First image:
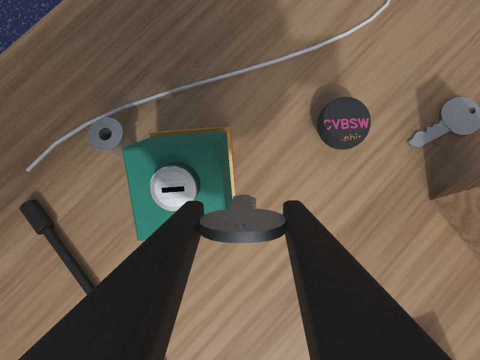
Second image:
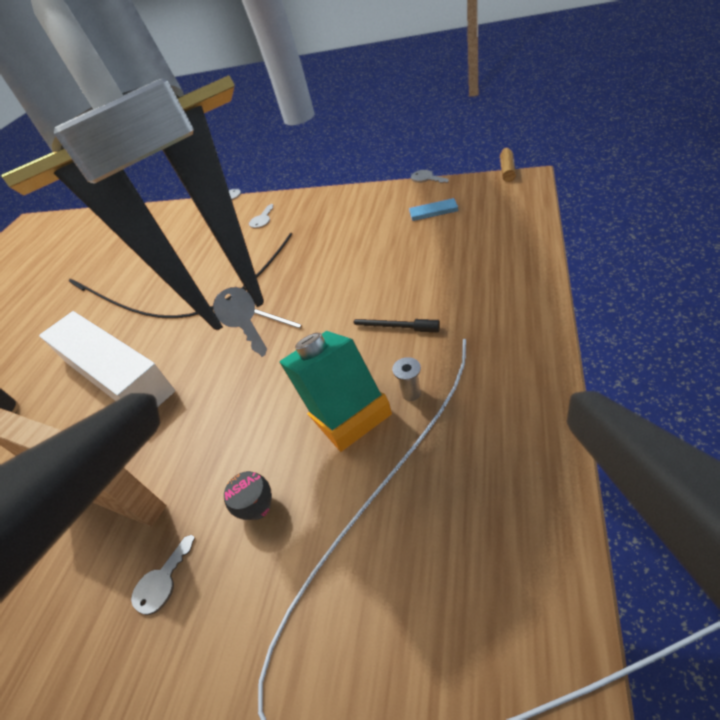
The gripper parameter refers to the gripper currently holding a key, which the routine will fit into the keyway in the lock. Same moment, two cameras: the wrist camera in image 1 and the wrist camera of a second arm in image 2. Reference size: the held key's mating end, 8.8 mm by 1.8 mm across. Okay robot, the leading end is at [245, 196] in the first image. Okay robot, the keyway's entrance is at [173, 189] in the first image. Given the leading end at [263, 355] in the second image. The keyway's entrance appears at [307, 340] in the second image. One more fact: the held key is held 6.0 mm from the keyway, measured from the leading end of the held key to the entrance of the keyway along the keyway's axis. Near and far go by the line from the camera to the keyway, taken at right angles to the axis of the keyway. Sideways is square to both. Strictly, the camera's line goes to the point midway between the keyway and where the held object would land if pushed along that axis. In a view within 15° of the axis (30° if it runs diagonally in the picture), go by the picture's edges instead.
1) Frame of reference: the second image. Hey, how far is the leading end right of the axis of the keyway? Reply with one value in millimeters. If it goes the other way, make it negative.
-28.9

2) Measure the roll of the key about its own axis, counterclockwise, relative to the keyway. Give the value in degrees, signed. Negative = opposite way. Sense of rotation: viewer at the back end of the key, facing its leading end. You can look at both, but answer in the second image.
-4

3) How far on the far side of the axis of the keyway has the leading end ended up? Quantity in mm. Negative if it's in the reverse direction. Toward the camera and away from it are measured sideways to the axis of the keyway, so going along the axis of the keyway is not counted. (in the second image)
-2.0

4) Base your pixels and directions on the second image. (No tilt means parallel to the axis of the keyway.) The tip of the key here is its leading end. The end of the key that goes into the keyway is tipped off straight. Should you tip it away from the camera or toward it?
toward

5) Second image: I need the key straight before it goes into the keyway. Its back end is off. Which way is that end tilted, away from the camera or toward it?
Toward the camera.

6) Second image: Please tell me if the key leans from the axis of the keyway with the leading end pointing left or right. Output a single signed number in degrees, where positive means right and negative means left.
-1
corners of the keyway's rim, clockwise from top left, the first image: [161, 187], [183, 186], [184, 191], [162, 192]
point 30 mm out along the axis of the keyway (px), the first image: [150, 216]
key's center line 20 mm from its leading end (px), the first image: [244, 209]
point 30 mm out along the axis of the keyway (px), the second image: [284, 299]
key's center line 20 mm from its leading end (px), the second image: [247, 329]
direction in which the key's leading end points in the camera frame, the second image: [0.38, 0.80, 0.47]
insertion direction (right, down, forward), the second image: [0.43, 0.82, 0.39]
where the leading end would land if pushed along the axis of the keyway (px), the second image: [268, 363]
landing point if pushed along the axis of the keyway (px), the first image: [245, 192]

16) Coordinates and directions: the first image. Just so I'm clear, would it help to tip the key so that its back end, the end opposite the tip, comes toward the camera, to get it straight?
No

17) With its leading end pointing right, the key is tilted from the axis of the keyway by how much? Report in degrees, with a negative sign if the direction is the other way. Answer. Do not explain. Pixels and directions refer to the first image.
3
